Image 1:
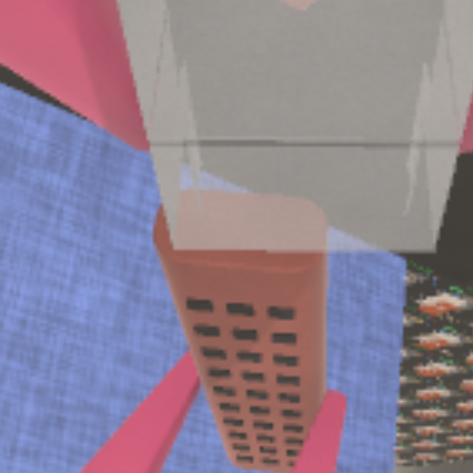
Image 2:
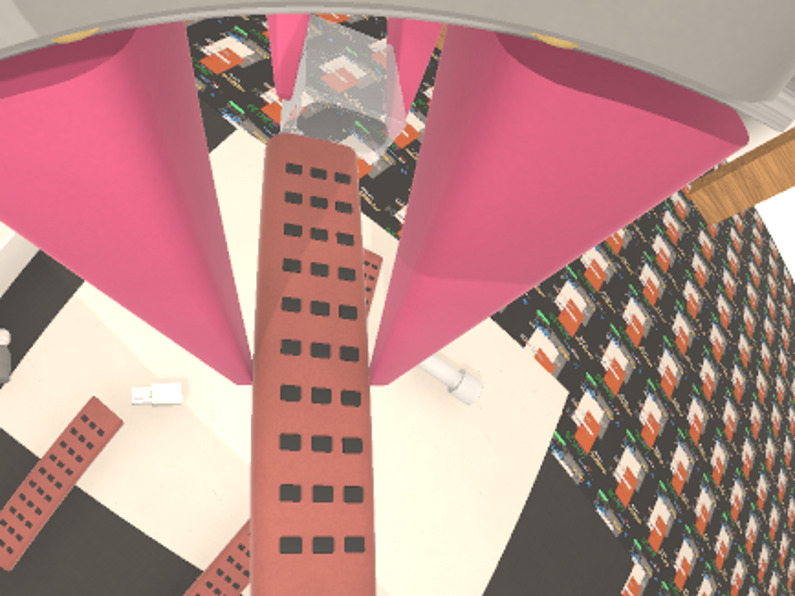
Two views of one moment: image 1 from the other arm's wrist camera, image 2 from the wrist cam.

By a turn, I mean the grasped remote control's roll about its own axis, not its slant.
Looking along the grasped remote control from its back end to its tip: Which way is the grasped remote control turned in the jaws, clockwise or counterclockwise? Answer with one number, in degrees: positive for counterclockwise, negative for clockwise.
-17
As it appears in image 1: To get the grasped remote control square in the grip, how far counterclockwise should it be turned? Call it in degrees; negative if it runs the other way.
-17
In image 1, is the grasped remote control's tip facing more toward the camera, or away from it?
Toward
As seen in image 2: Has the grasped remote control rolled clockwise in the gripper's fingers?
Yes
